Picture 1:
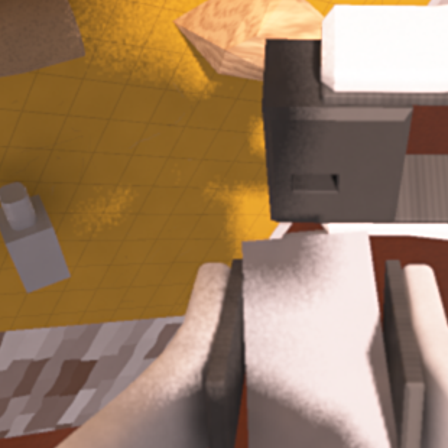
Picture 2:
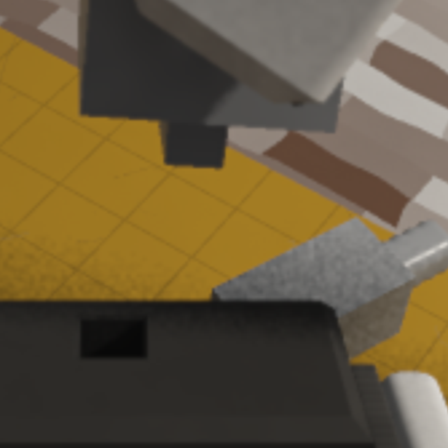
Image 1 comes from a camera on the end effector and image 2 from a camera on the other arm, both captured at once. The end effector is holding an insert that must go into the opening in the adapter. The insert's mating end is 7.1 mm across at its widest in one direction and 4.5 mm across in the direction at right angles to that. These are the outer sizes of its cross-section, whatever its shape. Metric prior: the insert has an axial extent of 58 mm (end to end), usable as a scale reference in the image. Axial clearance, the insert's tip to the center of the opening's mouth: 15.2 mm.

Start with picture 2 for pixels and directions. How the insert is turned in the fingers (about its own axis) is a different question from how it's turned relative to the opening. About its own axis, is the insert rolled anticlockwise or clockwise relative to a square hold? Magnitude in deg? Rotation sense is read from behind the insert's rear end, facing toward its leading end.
Anticlockwise, 3°
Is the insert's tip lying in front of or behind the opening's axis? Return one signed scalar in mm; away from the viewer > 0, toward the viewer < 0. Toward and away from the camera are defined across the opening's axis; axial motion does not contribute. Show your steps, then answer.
Picture 2: leading end at (189,149), opening at (110,335)
Picture 1: leading end at (305,239), opening at (315,183)
Let g be the gap along the axis, d the offset away from picture 2's camera, and s the offset to the right in picture 2
s ≈ 6.2 mm
In picture 2 it looks 14.4 mm out along the axis: 0.91 g + 0.42 d - 0.01 s = 14.4
In picture 1 it looks -1.5 mm across the axis (right is positive): -1.0 d = -1.5
Solving: g = 15.2 mm, d = 1.5 mm
=> 1.5
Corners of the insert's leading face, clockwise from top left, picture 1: (282,233), (327,229), (328,245), (284,249)
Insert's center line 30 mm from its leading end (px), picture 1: (320,413)
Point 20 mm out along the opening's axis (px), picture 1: (314,284)
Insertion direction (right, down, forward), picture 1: [0.01, -0.86, 0.51]
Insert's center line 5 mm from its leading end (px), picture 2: (196,89)
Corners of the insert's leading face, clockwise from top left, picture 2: (158,130), (215,134), (223,170), (163,166)
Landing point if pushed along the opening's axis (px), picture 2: (187,328)
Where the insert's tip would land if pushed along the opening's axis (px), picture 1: (306,162)
